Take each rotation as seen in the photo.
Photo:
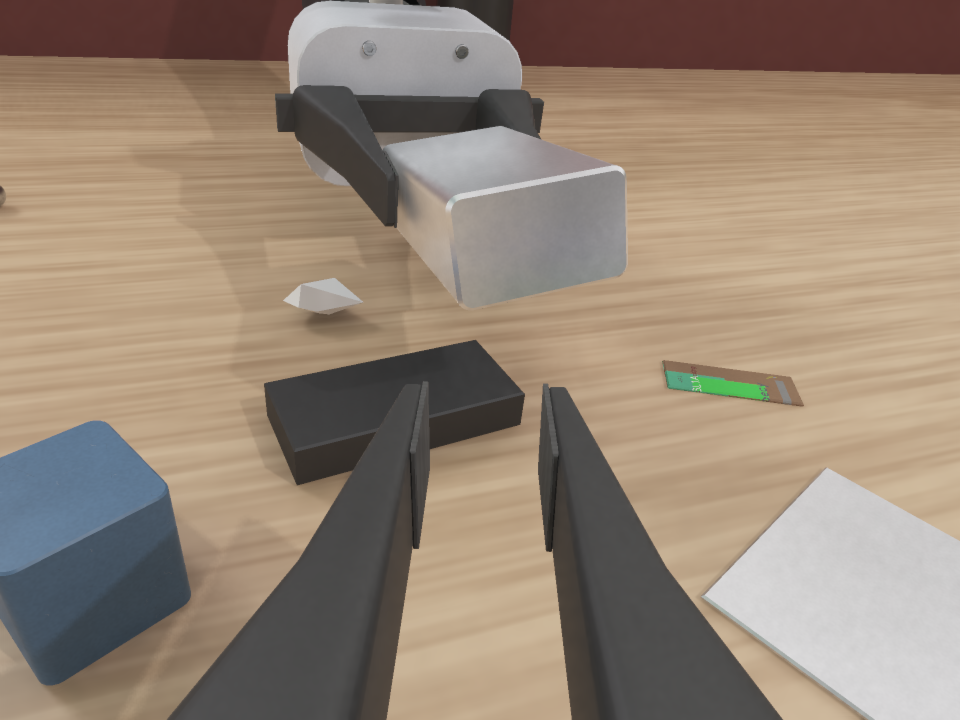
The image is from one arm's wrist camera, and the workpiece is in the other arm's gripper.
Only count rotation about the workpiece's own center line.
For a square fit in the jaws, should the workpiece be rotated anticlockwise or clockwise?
Clockwise
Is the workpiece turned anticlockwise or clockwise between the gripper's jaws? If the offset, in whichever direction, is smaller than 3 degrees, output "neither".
Anticlockwise
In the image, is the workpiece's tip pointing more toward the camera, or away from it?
Toward
